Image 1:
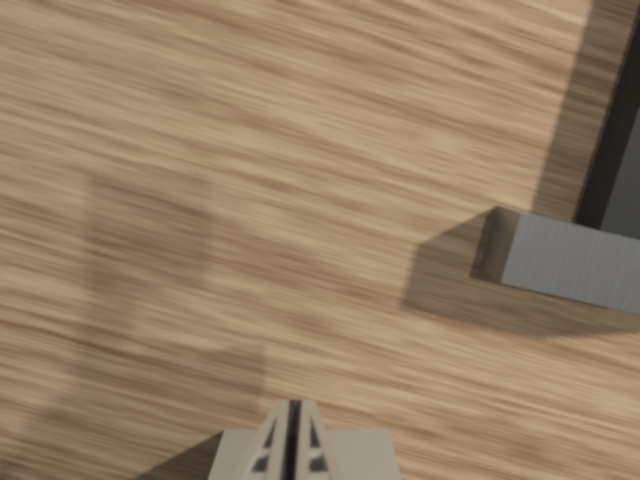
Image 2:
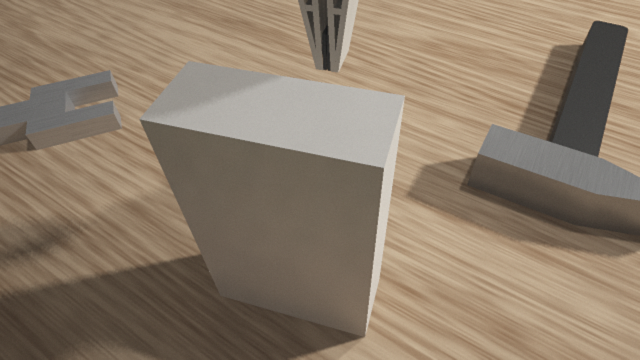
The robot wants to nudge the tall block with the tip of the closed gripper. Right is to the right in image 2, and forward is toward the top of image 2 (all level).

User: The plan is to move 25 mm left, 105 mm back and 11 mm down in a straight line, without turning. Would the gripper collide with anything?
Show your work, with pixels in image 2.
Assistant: Path of the gripper's tip: (332, 59) to (247, 328)
Height above the table: 82 mm to 71 mm
After 37 mm, a finger hits the tall block at (283, 77).
Answer: Yes
